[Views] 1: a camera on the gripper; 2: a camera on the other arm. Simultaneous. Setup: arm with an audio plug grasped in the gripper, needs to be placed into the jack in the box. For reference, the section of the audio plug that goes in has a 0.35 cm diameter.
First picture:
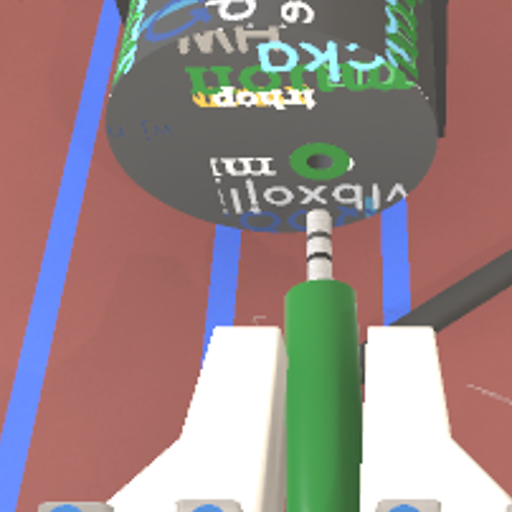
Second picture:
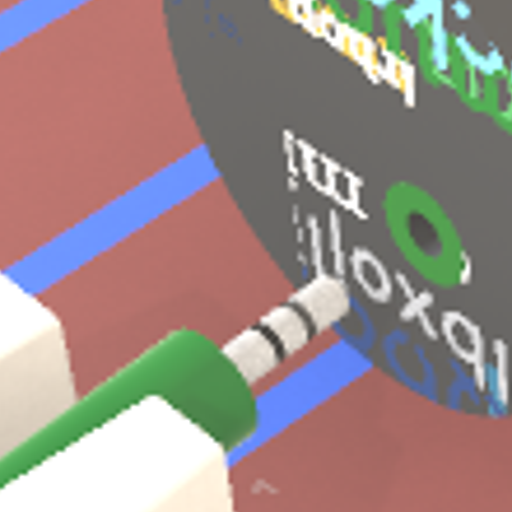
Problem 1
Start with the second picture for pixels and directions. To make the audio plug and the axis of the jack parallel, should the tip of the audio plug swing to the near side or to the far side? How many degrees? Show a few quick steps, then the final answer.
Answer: If it were straight, the audio plug would be seen about 62° from end-on
It's seen about 60° from end-on
Its back end leans 62 - 60 = 2° to the near side, so its tip points to the far side
Answer: near side, 2°

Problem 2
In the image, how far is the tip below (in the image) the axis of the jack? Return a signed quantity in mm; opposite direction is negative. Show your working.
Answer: Tip at (337, 291), jack at (424, 234)
Gap along the axis ≈ 9.7 mm
Pushed straight in, it lands at (425, 233)
Its miss has a component of 1.3 px toward the top of the picture
Scale that way ≈ 12.68 px/mm
Offset = 1.3 / 12.68 = 0.1 mm
Answer: -0.1

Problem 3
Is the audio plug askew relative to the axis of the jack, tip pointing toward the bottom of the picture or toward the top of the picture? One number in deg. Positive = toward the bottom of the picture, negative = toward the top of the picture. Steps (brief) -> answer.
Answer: Tip at (337, 291)
10 mm back along its center line: (248, 357)
If it were straight, that would be at (243, 353)
The difference has a component of 6.0 px toward the bottom of the picture
At about 13.13 px/mm, that's 6.0 / 13.13 = 0.5 mm
Its back end leans asin(0.5 / 10) = 3° that way, so its tip points toward the top of the picture
Answer: -3
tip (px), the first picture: (318, 213)
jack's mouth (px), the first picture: (320, 161)
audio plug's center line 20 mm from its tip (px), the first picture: (322, 337)
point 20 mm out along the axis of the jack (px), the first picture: (315, 275)
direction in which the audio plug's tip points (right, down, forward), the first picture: [-0.10, -0.76, 0.65]
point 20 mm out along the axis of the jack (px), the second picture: (240, 357)
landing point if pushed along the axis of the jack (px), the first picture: (320, 160)
